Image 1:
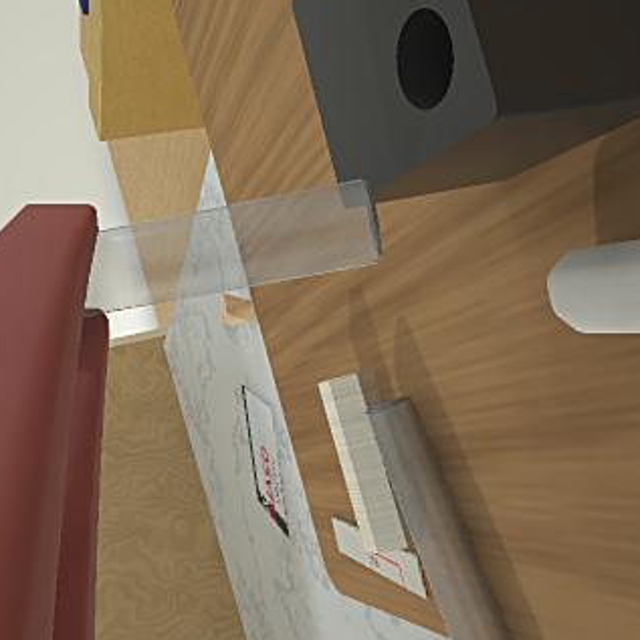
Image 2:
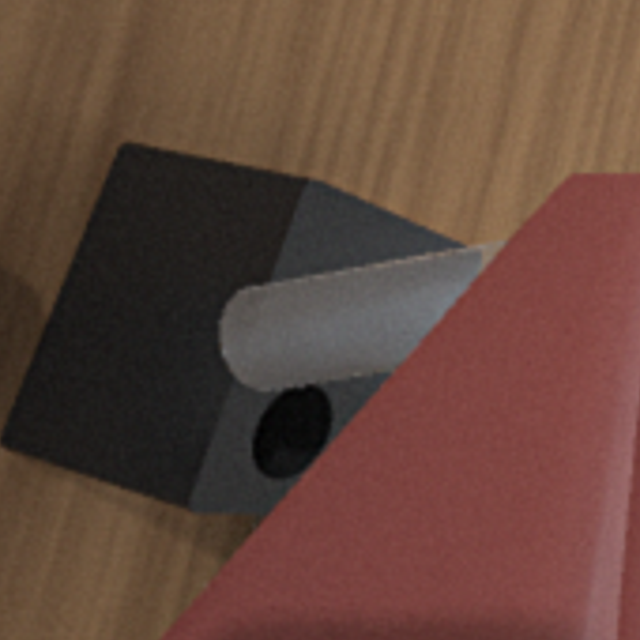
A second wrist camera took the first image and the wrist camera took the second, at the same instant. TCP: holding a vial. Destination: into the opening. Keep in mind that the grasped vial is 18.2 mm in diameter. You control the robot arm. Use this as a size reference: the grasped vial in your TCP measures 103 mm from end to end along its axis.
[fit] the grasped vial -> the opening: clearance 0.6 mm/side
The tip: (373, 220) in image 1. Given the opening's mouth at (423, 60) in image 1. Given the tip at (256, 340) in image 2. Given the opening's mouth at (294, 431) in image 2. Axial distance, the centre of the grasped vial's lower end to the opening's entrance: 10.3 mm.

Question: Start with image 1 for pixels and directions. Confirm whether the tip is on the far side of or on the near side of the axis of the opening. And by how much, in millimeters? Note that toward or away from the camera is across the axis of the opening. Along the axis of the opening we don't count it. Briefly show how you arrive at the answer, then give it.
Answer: Image 1: tip at (373, 220), opening at (423, 60)
Image 2: tip at (256, 340), opening at (294, 431)
Let g be the gap along the axis, d the offset away from image 1's camera, and s the offset downward in image 1
s ≈ 30.6 mm
In image 1 it looks 11.3 mm out along the axis: 0.83 g + 0.55 d - 0.07 s = 11.3
In image 2 it looks -12.7 mm across the axis (down is positive): -0.99 d - 0.13 s = -12.7
Solving: g = 10.4 mm, d = 8.8 mm
Answer: far side, 8.8 mm

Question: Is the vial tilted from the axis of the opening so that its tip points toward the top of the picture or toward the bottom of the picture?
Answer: up

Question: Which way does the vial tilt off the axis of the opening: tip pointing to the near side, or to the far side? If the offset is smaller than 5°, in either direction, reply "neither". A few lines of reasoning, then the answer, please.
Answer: If it were straight, the vial would be seen about 61° from end-on
It's seen about 83° from end-on
Its rear end leans 83 - 61 = 22° to the far side, so its tip points to the near side
Answer: near side
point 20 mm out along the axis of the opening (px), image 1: (332, 71)
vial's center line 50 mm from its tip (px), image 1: (145, 263)
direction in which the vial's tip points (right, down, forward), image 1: [0.98, -0.18, -0.11]
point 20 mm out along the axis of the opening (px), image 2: (375, 455)
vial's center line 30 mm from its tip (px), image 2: (415, 311)
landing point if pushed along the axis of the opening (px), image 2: (210, 327)
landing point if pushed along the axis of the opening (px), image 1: (415, 212)
